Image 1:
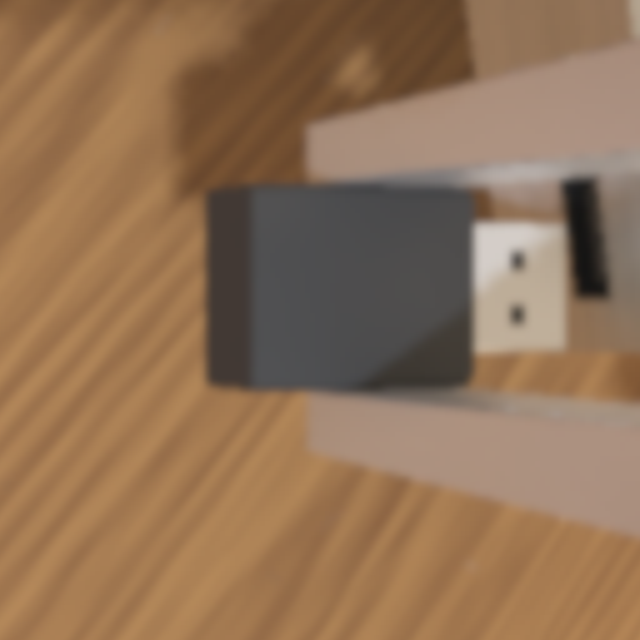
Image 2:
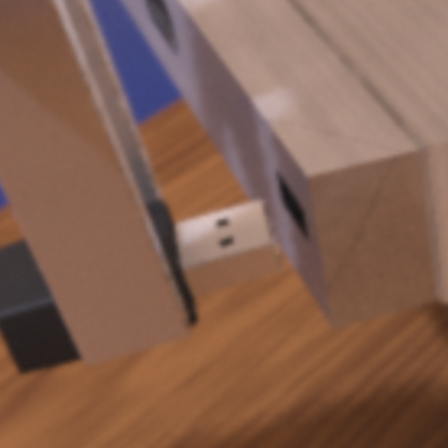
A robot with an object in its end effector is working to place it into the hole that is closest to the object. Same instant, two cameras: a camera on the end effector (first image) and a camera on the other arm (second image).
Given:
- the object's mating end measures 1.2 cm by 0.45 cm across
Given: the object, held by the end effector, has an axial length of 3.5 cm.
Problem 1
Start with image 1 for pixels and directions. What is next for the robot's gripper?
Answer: Swing the object's back end 10.0° down in the image and 6.1° closer to the camera, pivoting on its tip. Shift the object 4.3 mm up in the image and 1.5 mm closer to the camera. Then guide it straight in.
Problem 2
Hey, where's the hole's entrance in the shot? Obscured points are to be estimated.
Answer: [584, 236]
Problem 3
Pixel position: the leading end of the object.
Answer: [553, 287]
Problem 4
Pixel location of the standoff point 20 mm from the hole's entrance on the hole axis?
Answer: [427, 267]
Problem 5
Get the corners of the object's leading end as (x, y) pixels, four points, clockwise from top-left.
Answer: [539, 226], [567, 225], [567, 350], [539, 348]
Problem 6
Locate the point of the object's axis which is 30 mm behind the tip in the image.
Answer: [274, 287]
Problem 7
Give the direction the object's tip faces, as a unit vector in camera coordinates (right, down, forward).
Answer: [0.87, 0.00, 0.50]
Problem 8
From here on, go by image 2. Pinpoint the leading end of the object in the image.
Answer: [273, 234]
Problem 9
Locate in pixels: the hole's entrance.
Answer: [292, 206]
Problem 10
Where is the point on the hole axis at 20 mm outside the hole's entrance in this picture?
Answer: [141, 243]
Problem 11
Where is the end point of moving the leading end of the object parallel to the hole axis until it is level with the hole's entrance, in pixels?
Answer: [303, 226]
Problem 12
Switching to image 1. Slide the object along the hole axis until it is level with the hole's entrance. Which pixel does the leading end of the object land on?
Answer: [583, 281]
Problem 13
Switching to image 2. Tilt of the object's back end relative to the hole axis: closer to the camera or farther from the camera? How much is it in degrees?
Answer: farther, 11.5°
